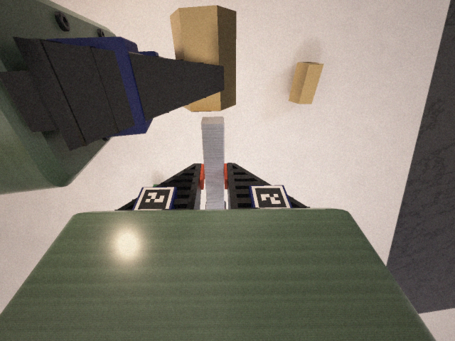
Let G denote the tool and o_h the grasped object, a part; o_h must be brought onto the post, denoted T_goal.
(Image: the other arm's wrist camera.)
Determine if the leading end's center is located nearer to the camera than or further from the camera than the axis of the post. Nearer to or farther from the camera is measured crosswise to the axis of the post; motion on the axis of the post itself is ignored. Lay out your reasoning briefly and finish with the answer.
Leading end at (208, 106), post at (212, 120)
Gap along the axis ≈ 9.2 mm
Pushed straight on, it lands at (209, 123)
Its miss has a component of 3.1 px nearer to the camera
Scale that way ≈ 0.59 px/mm
Offset = 3.1 / 0.59 = 5.3 mm
=> Nearer
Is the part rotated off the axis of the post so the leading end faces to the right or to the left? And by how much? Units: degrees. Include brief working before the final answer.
Leading end at (208, 106)
30 mm back along its center line: (203, 34)
If it were straight, that would be at (205, 34)
The difference has a component of 1.8 px to the left
At about 2.32 px/mm, that's 1.8 / 2.32 = 0.8 mm
Its tail end leans asin(0.8 / 30) = 2° that way, so its leading end points to the right
=> Right, 2°
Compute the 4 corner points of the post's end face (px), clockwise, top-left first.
(202, 116), (223, 116), (224, 123), (200, 124)
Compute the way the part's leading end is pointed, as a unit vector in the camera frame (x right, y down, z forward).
[0.04, 0.85, 0.52]
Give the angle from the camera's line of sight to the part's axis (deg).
79°
